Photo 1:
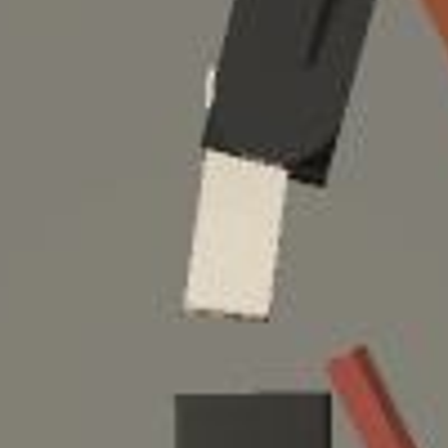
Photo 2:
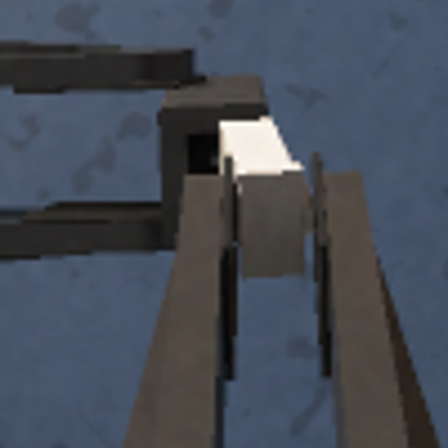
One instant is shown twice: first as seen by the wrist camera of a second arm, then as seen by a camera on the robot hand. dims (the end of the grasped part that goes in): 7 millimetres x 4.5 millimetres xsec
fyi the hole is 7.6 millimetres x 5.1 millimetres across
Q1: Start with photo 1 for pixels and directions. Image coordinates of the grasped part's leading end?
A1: (226, 315)

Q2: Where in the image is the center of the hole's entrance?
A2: (251, 393)

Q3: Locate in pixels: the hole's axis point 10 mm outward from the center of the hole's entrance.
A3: (249, 273)

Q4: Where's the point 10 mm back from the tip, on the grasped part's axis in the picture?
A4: (242, 199)

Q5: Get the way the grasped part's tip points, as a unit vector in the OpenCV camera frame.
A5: [-0.14, 0.99, -0.06]

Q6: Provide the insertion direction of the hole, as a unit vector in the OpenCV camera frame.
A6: [0.02, 1.00, 0.02]

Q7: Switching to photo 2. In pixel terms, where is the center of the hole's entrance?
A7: (216, 174)

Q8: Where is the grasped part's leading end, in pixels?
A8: (246, 158)

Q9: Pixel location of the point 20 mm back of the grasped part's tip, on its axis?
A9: (271, 224)

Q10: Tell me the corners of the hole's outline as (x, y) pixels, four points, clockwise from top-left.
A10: (186, 133), (241, 131), (245, 214), (190, 216)

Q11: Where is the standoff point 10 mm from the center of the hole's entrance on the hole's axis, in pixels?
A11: (215, 187)

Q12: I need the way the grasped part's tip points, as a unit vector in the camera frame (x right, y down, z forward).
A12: [-0.11, -0.14, 0.98]

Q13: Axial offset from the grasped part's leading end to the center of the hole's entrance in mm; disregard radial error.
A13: 6.7 mm

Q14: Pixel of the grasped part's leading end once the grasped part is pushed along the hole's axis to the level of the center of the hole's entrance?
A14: (246, 150)

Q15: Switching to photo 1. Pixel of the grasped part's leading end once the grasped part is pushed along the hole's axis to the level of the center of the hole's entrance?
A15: (227, 394)

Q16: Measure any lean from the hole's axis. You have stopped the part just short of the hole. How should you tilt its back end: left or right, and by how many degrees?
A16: Left, 8.9°

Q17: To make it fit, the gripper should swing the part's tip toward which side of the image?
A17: Right

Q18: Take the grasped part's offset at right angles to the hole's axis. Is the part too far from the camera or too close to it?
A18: Too far from the camera, by 2.9 mm.

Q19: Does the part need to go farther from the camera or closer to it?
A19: Closer to the camera, by 2.9 mm.

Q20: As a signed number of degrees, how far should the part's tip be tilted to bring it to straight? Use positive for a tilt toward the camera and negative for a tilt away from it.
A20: -4.6°
